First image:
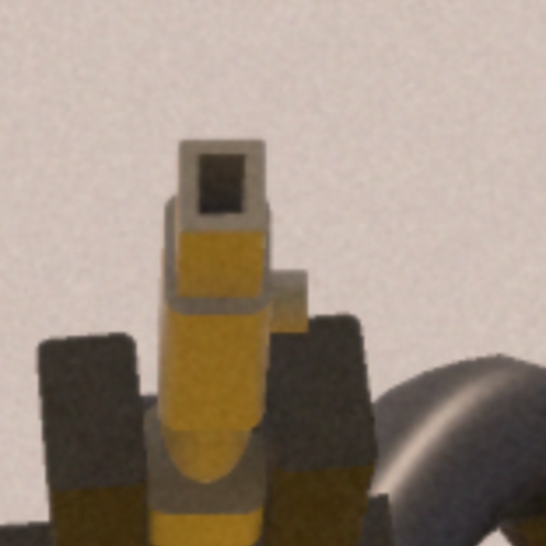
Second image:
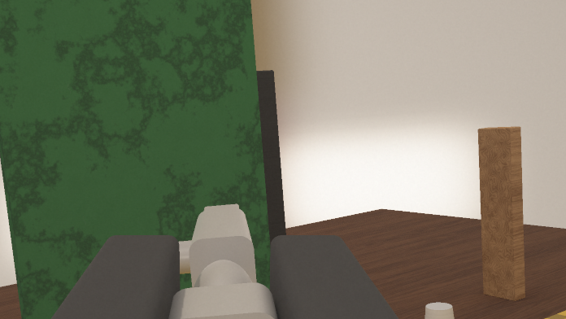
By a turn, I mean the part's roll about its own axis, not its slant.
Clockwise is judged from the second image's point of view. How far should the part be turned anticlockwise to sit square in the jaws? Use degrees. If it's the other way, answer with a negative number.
-5
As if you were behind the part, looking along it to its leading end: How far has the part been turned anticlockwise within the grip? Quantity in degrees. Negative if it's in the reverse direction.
5
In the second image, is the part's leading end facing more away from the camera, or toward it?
away
